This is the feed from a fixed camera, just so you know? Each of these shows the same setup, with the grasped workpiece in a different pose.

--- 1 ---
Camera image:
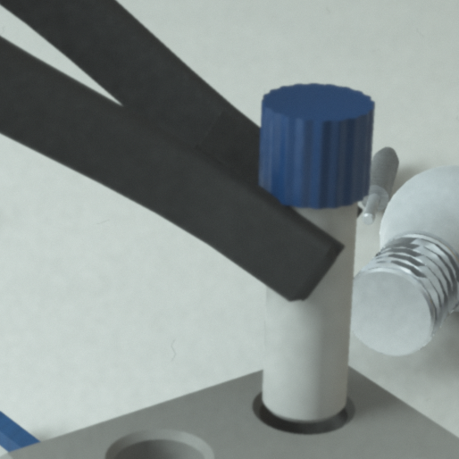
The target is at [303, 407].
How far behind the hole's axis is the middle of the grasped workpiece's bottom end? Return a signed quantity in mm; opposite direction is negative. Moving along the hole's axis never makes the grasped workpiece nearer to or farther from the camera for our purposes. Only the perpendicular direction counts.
0.0
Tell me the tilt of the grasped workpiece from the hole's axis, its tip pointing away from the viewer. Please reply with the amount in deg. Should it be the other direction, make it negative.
0

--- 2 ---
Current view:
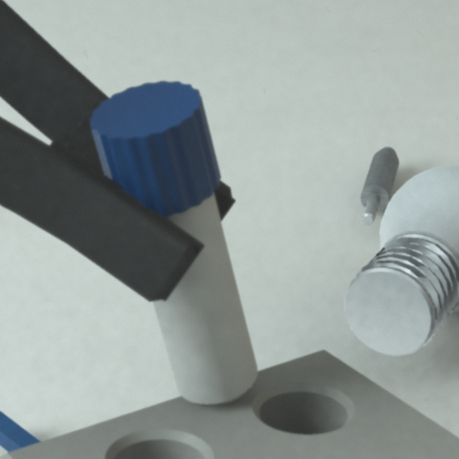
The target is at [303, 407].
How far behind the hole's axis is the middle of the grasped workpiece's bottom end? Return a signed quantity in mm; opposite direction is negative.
4.0
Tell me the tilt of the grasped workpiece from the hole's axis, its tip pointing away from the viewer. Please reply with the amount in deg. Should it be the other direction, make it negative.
9

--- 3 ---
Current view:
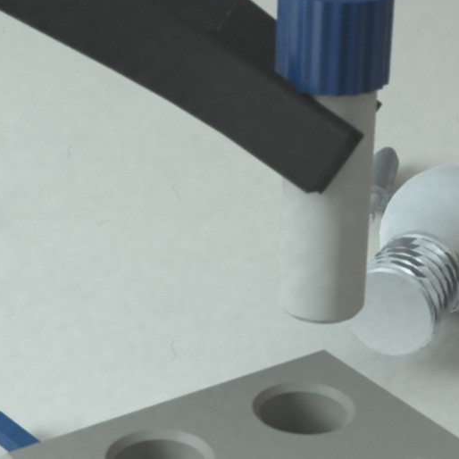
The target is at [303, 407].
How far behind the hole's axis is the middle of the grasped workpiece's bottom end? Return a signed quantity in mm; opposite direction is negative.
-0.4
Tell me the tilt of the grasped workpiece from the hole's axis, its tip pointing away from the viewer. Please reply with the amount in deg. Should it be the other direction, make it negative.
0

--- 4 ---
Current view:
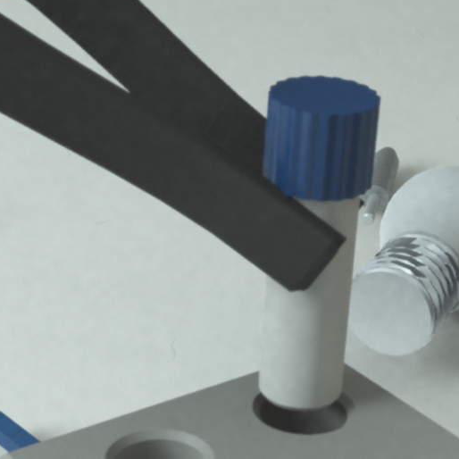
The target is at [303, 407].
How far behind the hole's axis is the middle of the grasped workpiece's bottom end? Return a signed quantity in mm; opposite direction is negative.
3.5
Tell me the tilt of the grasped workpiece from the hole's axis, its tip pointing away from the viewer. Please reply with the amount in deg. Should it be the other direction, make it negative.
1

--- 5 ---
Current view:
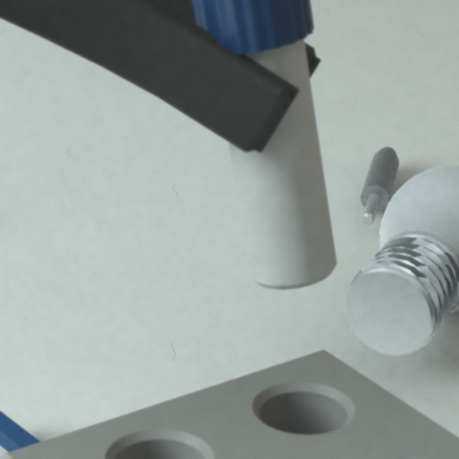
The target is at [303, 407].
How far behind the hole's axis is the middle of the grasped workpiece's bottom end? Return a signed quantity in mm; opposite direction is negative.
-2.3
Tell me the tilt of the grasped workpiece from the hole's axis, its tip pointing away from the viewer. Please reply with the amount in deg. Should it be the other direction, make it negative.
-2

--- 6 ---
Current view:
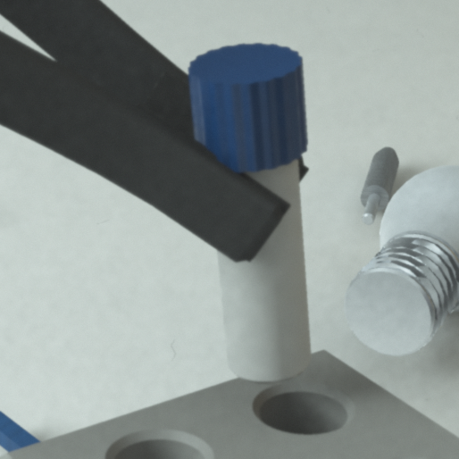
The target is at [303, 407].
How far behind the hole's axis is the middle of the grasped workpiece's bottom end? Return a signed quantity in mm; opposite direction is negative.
1.4
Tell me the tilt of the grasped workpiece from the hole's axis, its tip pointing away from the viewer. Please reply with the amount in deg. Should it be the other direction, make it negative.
3

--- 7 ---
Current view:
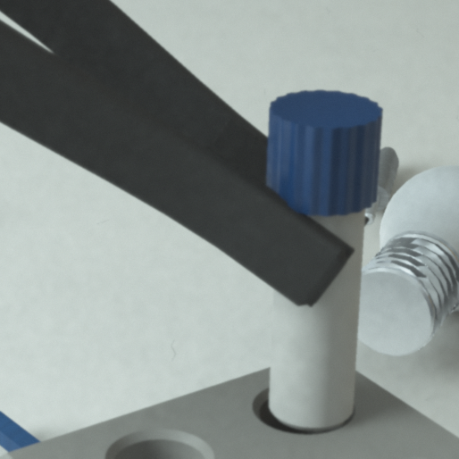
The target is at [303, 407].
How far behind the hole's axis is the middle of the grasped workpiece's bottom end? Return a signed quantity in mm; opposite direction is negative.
-1.3
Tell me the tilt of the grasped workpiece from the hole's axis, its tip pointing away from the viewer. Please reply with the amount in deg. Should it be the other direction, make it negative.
0
